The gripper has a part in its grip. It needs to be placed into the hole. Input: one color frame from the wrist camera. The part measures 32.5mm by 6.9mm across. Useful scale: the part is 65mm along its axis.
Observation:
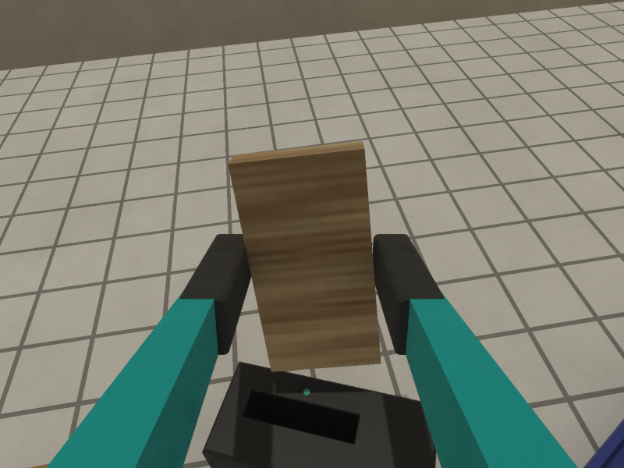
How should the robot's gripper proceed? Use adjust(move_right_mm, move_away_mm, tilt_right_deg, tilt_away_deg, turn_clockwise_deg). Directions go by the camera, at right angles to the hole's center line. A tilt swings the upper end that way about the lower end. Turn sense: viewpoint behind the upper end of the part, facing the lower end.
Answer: adjust(-9.2, -11.4, 3, -20, 14)
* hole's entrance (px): (300, 415)
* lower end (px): (325, 360)
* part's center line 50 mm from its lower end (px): (304, 207)
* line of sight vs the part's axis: 49 degrees
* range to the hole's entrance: 14.8 cm
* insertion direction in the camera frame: [0.05, 0.71, 0.71]

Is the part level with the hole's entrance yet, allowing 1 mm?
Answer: no
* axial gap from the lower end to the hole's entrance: 10 mm
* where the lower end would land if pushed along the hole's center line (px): (326, 376)
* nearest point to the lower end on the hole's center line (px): (298, 400)
